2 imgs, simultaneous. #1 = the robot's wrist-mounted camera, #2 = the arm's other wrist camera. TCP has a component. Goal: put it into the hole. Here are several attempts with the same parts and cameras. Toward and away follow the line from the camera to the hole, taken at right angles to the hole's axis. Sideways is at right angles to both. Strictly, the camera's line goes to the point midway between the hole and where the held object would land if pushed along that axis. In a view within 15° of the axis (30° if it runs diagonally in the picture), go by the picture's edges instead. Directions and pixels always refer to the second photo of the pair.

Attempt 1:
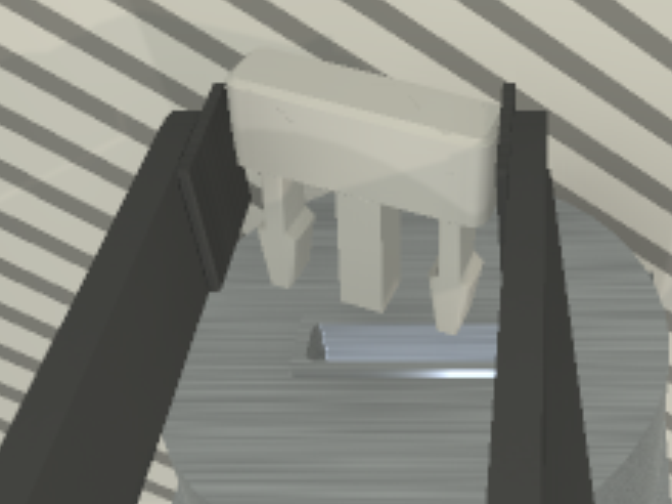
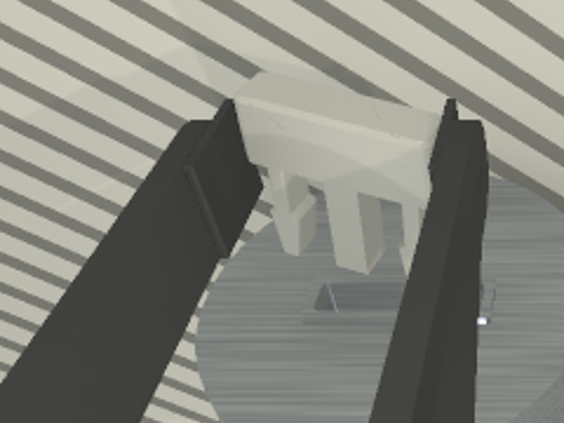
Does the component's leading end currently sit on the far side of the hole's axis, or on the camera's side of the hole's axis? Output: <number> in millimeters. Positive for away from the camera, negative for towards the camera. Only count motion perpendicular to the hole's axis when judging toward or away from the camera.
+3
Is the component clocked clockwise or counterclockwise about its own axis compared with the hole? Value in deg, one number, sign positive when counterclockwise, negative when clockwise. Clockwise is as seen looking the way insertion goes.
-15.8
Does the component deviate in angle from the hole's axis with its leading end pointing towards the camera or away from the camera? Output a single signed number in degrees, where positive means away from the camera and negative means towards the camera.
+2.1

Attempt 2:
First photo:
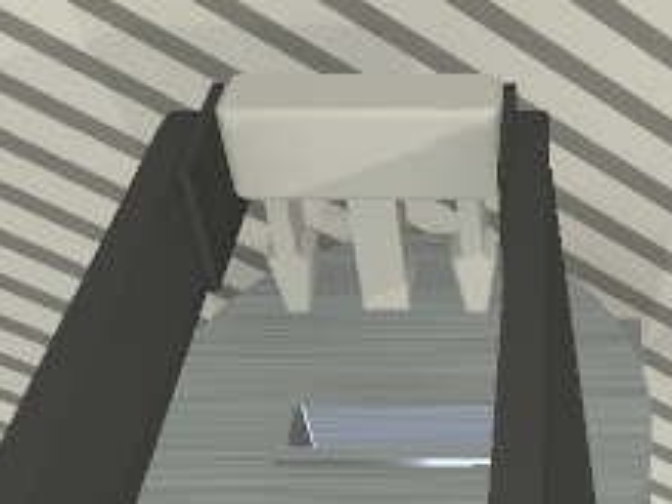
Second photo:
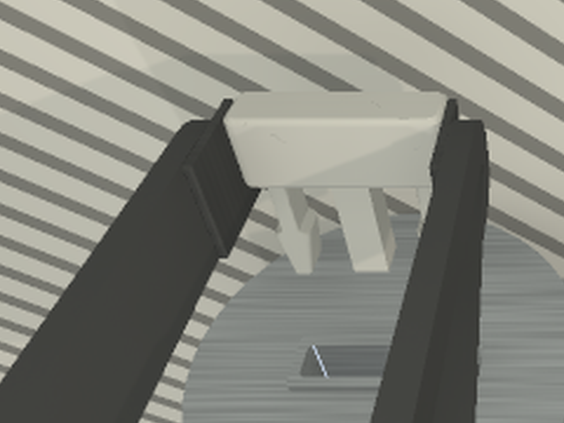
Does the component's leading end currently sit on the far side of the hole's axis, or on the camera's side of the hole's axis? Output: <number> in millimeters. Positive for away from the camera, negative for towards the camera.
+10
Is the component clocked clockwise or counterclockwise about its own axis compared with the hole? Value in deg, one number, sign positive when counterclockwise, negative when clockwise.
0.0
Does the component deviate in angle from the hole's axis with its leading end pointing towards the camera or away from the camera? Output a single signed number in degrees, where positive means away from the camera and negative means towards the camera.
-3.7

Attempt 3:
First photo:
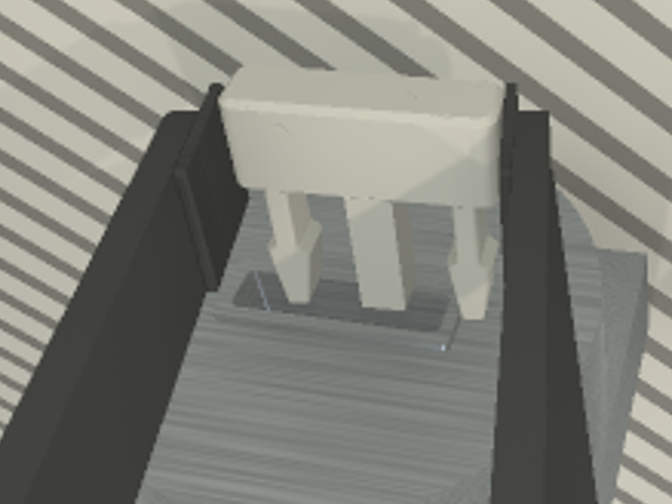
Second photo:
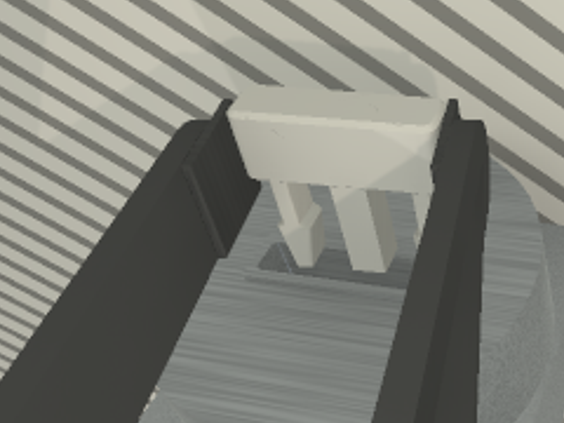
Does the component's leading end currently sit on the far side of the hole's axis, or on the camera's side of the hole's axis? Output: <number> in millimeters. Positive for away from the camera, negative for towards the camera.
-6
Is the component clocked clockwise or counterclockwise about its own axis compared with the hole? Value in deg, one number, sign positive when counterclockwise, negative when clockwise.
+4.7
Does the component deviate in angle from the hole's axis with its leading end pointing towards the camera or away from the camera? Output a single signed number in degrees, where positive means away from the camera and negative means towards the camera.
-0.8

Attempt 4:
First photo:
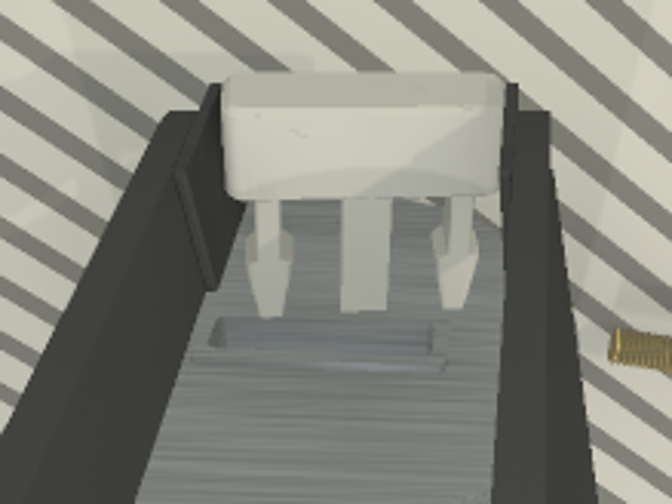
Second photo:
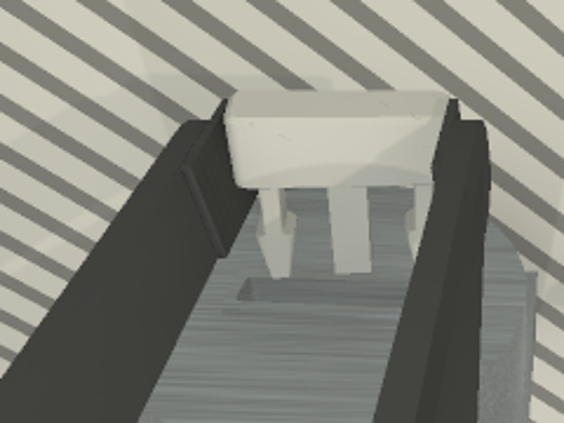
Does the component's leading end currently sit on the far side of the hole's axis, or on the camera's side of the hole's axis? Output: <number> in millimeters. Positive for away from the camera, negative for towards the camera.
-2
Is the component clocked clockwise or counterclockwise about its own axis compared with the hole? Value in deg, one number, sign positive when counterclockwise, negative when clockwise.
+10.0
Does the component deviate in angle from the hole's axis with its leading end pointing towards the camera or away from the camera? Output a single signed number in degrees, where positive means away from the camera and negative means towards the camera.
+7.0

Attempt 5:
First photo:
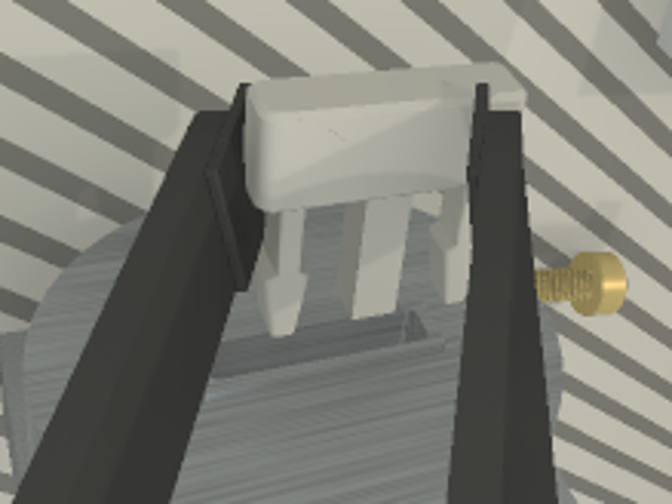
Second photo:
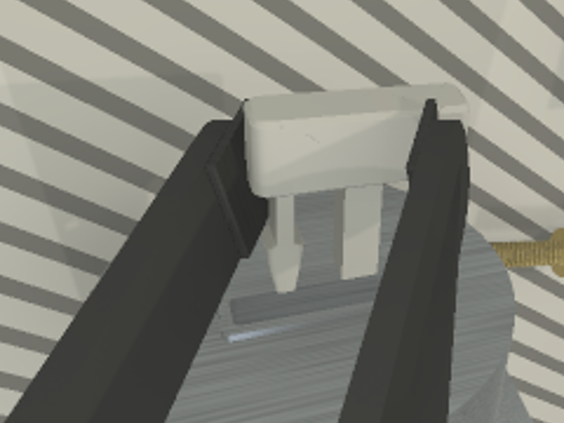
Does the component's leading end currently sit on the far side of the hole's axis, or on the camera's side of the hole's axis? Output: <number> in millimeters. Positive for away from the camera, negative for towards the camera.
-2
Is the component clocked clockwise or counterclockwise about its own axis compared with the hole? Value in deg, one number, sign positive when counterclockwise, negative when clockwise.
+0.6
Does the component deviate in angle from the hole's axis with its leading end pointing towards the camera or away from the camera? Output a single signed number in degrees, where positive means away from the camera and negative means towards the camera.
0.0
